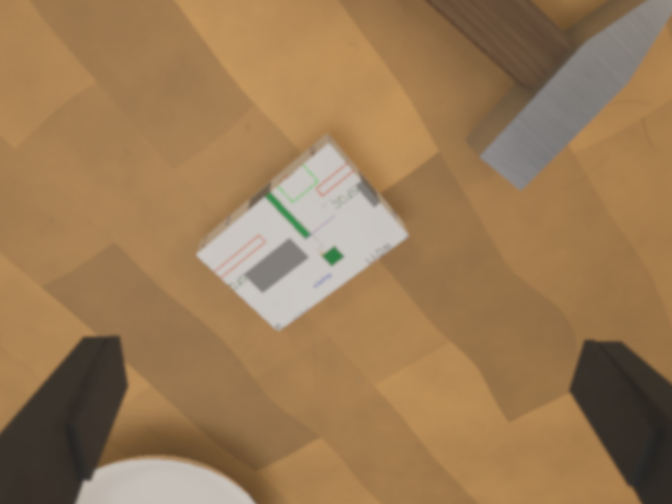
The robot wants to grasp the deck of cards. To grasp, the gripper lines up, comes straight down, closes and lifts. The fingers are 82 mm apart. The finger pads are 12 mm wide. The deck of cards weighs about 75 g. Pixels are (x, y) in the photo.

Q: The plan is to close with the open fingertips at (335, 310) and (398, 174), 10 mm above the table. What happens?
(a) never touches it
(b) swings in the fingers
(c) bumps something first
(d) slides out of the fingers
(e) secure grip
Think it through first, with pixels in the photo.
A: Way in: clear.
The fingers overlap it by 7 mm from their tips.
They meet a corner or a slope.
That's too steep for friction to hold.
Answer: d
